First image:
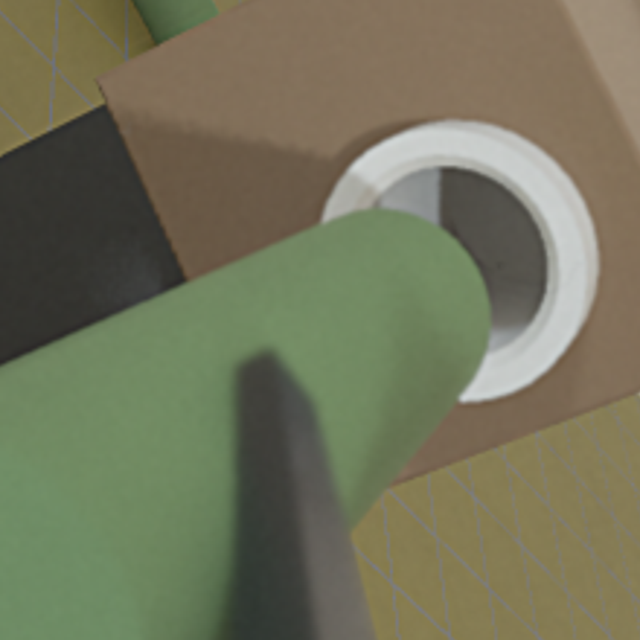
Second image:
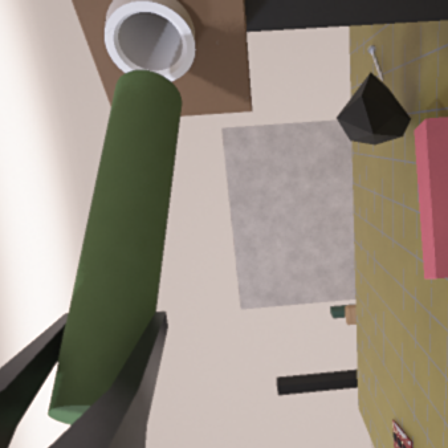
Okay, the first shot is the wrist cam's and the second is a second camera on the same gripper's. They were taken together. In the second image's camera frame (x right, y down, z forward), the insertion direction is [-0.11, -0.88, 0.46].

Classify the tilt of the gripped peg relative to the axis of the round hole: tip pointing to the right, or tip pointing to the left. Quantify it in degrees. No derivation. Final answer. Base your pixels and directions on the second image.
right, 5°
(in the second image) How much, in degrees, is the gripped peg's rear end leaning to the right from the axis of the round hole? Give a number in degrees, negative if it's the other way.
-5
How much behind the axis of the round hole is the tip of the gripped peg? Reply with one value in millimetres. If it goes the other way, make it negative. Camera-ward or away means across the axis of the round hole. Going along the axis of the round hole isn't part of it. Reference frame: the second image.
0
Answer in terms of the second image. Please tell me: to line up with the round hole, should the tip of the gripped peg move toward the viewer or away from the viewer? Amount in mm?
0 mm
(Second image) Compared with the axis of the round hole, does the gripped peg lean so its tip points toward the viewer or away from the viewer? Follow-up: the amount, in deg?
toward, 3°
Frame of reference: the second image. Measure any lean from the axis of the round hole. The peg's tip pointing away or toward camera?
toward
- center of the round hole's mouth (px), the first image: (448, 264)
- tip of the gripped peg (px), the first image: (383, 315)
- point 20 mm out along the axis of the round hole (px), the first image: (398, 303)
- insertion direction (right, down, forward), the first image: [0.41, -0.01, 0.91]
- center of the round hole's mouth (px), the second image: (150, 45)
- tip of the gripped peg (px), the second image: (149, 97)
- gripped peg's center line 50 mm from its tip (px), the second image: (126, 232)
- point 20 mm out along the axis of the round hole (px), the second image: (149, 86)
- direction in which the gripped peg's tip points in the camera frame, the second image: [-0.01, -0.90, 0.44]
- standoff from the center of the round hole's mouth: 25 mm
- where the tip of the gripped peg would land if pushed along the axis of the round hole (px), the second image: (150, 45)
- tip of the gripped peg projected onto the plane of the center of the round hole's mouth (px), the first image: (447, 264)
